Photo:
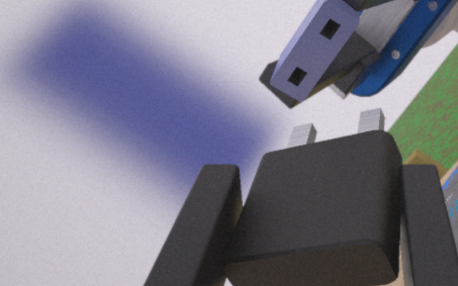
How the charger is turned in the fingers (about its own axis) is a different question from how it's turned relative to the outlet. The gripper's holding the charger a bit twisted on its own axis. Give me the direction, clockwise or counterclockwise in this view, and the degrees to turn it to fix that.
Clockwise, 20°

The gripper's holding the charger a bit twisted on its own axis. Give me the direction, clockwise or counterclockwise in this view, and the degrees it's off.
Counterclockwise, 20°

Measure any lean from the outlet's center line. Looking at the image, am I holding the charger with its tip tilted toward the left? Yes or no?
No

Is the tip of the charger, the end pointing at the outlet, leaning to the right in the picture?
Yes

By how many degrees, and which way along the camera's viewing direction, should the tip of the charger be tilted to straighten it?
9° away from the camera

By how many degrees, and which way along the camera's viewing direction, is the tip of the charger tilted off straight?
9° toward the camera

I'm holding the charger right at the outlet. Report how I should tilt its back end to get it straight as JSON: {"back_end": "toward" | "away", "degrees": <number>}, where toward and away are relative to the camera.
{"back_end": "toward", "degrees": 9}

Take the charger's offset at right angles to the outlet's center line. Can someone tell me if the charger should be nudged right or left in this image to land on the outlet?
It should be nudged left.

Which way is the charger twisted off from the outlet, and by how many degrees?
Clockwise, 37°

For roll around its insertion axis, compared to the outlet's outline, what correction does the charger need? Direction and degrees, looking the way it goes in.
Counterclockwise 37°

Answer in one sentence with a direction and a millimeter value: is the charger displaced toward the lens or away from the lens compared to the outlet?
It is displaced 7.3 mm away from the lens.

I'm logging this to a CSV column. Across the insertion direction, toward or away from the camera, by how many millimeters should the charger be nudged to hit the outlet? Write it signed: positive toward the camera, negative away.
7.3

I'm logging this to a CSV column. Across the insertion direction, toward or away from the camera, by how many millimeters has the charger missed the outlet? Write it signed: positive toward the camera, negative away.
-7.3
